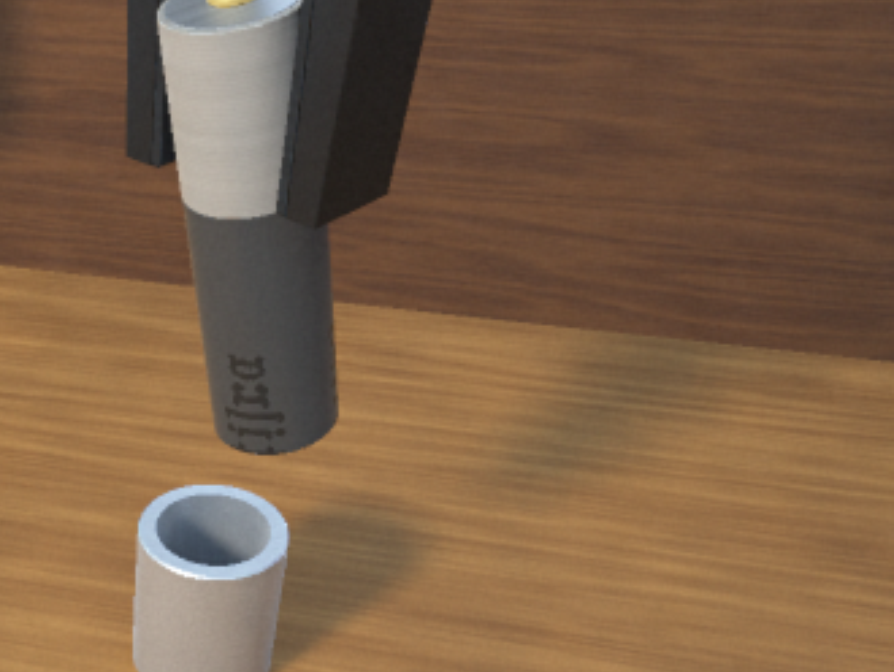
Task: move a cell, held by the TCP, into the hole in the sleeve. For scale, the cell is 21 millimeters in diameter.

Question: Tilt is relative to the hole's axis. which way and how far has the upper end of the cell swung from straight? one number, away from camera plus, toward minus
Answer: -4.1°

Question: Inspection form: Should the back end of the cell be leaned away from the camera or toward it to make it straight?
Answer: The back end should be leaned 4.1° away from the camera.

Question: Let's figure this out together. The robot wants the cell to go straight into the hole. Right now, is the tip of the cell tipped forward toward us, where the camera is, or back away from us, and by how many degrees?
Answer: Back away from us, 4.1 degrees.

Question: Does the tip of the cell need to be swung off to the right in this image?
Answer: No.

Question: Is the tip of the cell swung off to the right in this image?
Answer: Yes.

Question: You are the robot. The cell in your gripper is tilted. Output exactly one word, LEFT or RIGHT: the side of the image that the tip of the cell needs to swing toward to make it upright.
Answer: LEFT

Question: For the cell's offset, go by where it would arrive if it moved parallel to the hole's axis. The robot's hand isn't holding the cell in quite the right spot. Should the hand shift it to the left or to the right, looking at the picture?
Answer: It should shift it to the left.

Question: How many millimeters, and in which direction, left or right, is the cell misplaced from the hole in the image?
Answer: 8.8 mm, right

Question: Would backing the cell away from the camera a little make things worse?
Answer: No

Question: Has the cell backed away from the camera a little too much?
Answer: No

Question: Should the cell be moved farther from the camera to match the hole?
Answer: Yes
